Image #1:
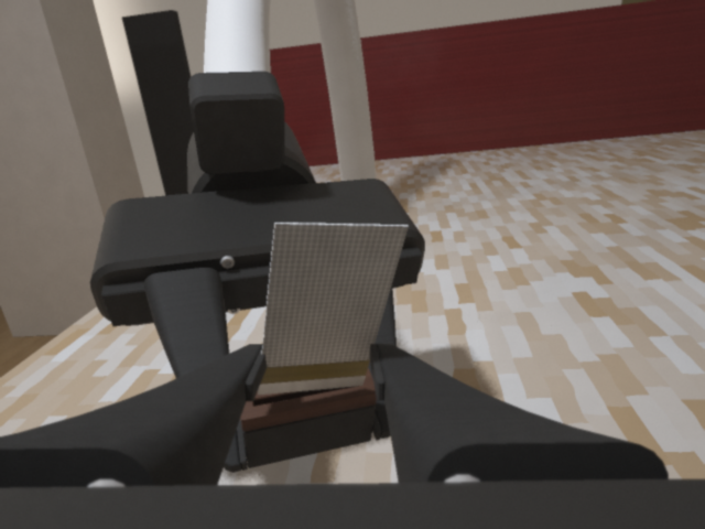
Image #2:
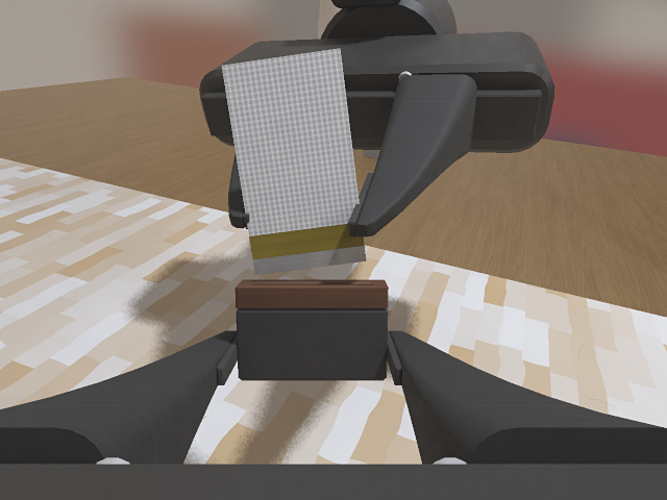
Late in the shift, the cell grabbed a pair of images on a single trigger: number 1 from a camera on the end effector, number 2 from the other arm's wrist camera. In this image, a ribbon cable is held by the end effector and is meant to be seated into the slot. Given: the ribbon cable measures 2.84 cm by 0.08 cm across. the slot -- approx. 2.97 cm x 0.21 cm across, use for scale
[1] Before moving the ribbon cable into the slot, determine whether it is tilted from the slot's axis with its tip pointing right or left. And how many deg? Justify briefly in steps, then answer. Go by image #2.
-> Tip at x=310, y=267
50 mm back along its center line: x=281, y=62
If it were straight, that would be at x=309, y=60
The difference has a component of 27.6 px left
At about 4.23 px/mm, that's 27.6 / 4.23 = 6.5 mm
Its back end leans asin(6.5 / 50) = 7° that way, so its tip points right
=> right, 7 degrees

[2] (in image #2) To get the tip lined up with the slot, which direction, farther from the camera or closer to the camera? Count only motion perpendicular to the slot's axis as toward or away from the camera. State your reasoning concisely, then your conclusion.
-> Image #2: tip at x=310, y=267, slot at x=312, y=283
Image #1: tip at x=311, y=388, slot at x=308, y=392
Let g be the gap along the axis, d the offset away from image #2's camera, and s the offset to the right in image #2
s ≈ -0.5 mm
In image #2 it looks 4.0 mm out along the axis: 0.97 g + 0.23 d = 4.0
In image #1 it looks 0.8 mm out along the axis: 0.61 g - 0.77 d - 0.19 s = 0.8
Solving: g = 3.7 mm, d = 2.0 mm
=> closer

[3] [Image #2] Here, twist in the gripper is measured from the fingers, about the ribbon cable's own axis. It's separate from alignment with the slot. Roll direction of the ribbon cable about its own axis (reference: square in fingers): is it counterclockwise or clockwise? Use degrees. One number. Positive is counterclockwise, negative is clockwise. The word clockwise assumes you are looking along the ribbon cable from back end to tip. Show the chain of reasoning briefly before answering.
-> Across its tip, its midline runs from x=257, y=274 to x=364, y=261
Square in the fingers, that would run from x=260, y=271 to x=363, y=263
So it's rolled about 14° counterclockwise
=> 14

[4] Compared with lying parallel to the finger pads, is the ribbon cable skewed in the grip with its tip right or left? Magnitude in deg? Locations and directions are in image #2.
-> right, 9 degrees

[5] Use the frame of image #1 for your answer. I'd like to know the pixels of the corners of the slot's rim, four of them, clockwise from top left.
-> x=252, y=399, x=359, y=379, x=361, y=384, x=253, y=405

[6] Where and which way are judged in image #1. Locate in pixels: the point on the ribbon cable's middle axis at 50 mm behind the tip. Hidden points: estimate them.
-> x=343, y=229

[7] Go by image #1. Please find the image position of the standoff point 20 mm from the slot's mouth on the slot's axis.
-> x=308, y=340

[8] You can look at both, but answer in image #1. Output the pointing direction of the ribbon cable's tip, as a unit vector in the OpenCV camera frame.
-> [-0.18, 0.80, 0.57]

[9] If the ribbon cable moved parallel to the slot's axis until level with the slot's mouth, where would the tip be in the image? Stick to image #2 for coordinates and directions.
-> x=310, y=281

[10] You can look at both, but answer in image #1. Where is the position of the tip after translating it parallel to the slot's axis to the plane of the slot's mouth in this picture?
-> x=311, y=397
